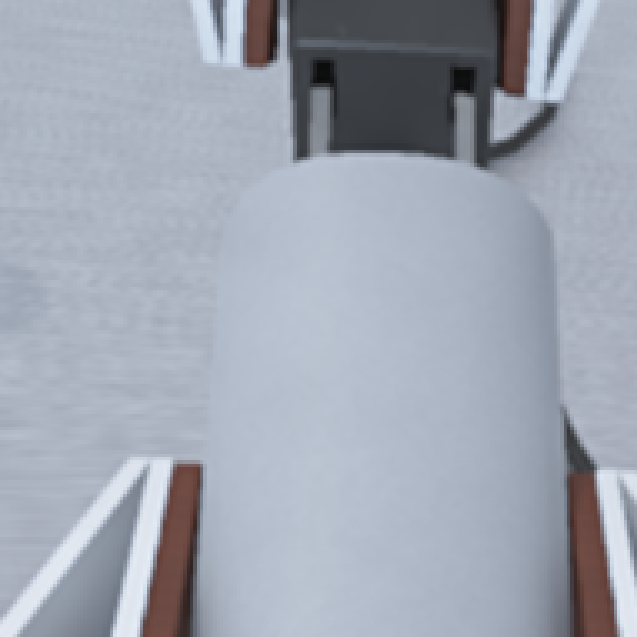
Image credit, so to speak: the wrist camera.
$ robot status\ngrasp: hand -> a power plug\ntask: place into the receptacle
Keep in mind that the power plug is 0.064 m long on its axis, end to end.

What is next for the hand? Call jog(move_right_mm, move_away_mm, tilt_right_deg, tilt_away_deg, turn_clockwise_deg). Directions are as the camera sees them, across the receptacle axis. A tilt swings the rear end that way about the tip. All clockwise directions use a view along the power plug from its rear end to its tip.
jog(0.0, 0.1, 0, 0, 0)
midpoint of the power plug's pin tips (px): (391, 156)
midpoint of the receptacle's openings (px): (392, 133)
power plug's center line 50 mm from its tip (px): (384, 617)
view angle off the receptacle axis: 45°
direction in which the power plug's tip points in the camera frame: [-0.05, -0.86, 0.51]
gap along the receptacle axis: 3.0 mm
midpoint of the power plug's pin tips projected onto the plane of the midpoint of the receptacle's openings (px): (392, 132)
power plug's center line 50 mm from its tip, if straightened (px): (384, 617)
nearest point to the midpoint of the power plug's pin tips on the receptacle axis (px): (391, 156)
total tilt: 0°
